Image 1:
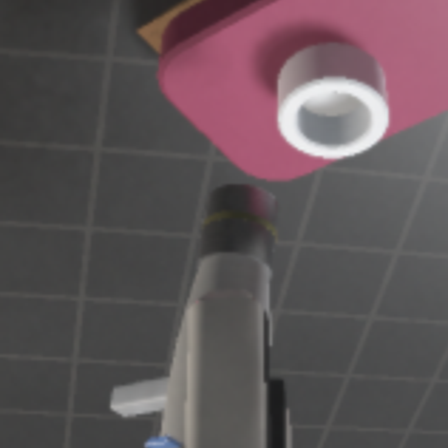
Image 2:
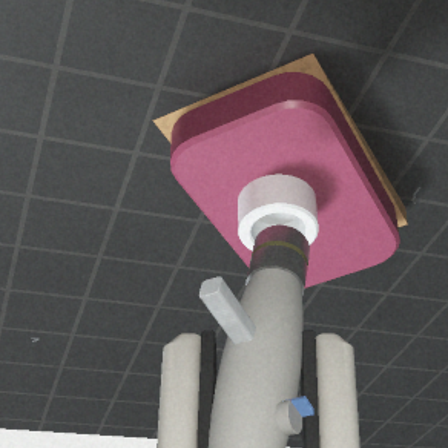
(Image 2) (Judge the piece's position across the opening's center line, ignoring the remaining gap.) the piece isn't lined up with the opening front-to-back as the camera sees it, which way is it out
forward, toward the camera

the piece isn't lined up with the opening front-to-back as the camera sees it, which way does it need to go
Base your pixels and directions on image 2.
back, away from the camera

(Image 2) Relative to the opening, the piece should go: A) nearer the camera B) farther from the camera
B

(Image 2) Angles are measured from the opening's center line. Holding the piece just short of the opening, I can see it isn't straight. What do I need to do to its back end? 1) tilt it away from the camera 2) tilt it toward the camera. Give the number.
1

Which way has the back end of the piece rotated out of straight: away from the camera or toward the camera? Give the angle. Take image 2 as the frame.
Toward the camera, 8.0°

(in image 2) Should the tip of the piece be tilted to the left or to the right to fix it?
The tip should be tilted to the left.

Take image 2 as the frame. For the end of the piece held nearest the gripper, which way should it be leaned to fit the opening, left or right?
right

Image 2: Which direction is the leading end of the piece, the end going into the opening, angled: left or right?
right
